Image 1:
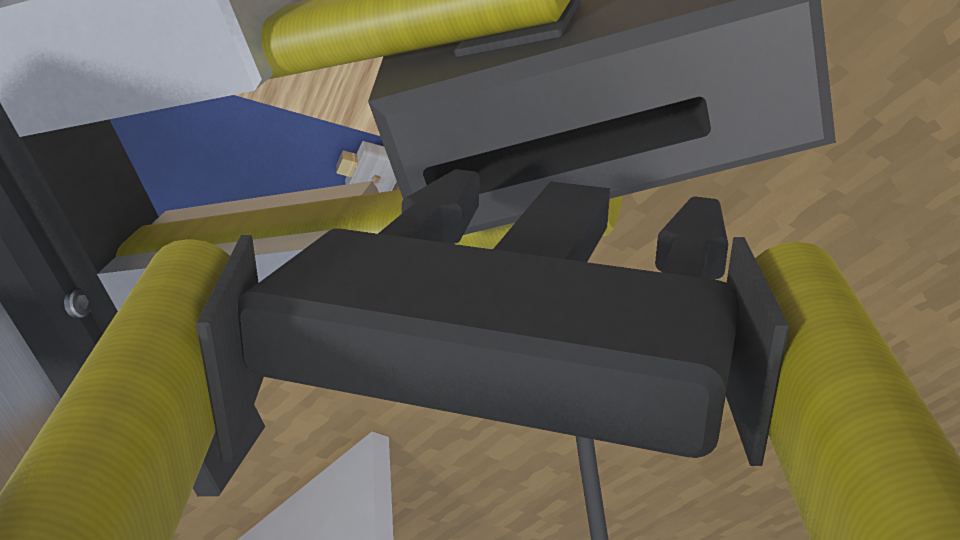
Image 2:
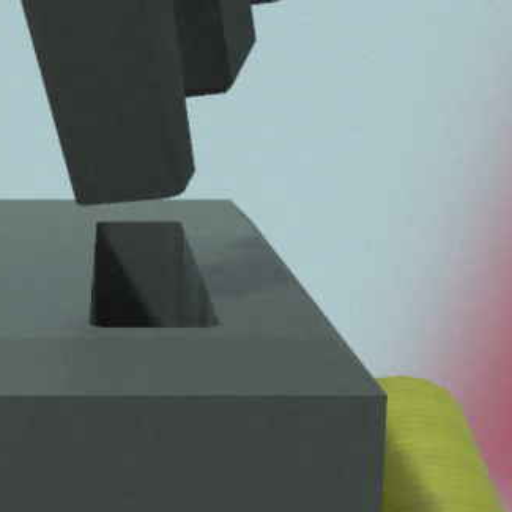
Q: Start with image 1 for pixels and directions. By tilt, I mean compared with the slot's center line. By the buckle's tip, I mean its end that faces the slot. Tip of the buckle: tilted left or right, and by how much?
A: Right by 16°
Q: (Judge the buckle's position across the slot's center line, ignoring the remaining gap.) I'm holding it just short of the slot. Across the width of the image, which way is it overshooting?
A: To the right.
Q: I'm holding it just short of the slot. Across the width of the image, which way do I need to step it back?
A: To the left.
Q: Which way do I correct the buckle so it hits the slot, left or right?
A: left
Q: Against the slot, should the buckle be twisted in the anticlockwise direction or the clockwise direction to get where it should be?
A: anticlockwise
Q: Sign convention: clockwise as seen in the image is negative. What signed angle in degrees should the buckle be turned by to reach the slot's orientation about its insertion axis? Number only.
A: 16
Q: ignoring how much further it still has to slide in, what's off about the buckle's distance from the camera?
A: it's too far
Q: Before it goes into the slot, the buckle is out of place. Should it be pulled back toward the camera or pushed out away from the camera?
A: Pulled back
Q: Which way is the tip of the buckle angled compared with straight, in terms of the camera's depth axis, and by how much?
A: Away from the camera, 10°
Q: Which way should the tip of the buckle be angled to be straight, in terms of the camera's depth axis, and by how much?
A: Toward the camera, 10°
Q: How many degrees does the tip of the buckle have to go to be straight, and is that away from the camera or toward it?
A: 10°, toward the camera
